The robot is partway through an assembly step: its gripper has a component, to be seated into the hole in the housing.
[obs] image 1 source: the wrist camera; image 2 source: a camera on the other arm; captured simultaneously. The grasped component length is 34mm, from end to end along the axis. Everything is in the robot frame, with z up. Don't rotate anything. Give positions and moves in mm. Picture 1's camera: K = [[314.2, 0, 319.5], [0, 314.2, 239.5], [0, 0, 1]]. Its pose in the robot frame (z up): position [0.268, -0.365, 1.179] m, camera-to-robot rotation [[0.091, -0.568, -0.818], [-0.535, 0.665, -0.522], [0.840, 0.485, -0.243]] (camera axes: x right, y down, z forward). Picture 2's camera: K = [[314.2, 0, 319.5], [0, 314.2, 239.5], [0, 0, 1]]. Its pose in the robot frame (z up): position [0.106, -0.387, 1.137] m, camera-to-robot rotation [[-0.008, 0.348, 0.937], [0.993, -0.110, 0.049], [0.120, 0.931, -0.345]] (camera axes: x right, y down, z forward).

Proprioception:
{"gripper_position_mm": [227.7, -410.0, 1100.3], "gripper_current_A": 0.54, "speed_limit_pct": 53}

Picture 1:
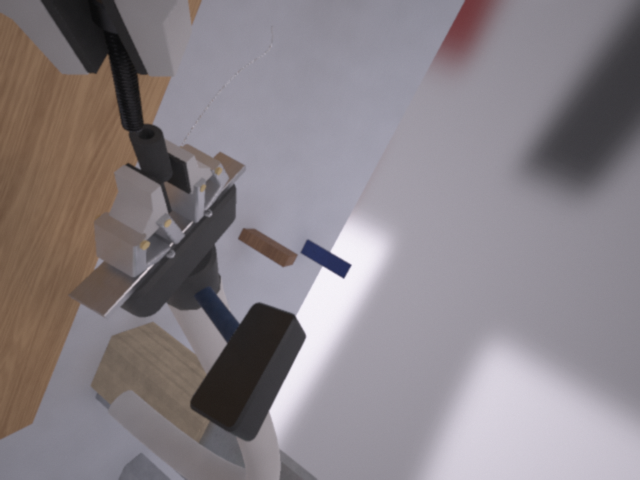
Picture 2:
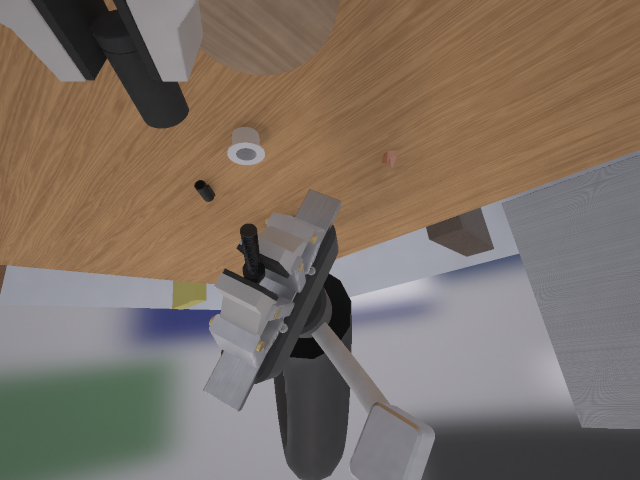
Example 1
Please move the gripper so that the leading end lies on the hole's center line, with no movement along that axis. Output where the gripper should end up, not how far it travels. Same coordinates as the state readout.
[231.3, -427.6, 1077.0]
